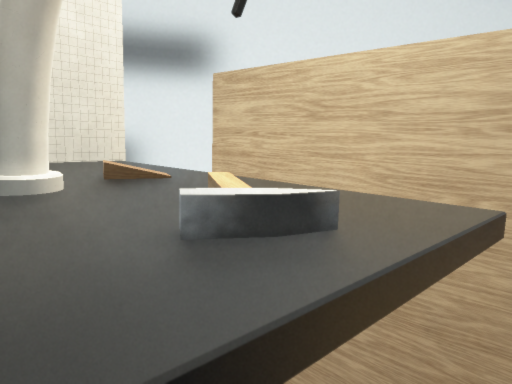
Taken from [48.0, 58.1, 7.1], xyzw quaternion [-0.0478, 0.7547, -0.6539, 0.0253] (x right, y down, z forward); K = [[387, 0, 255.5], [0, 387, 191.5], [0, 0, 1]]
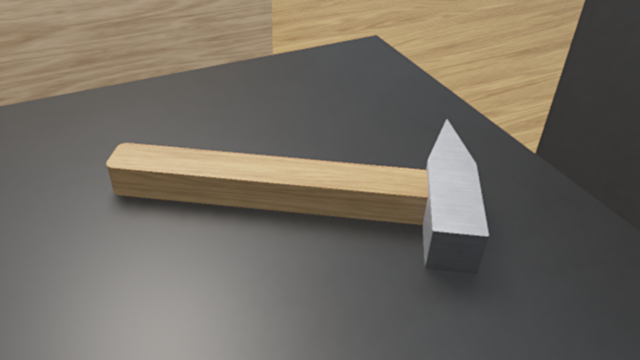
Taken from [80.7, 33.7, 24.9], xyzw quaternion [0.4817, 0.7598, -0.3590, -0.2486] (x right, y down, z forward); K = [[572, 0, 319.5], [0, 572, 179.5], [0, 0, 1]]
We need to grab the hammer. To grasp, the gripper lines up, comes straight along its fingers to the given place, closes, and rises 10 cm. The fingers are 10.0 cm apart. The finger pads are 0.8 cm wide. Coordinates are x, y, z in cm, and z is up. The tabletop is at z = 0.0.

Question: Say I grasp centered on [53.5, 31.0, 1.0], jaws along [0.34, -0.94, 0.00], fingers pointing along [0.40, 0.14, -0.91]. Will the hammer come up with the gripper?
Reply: Yes.
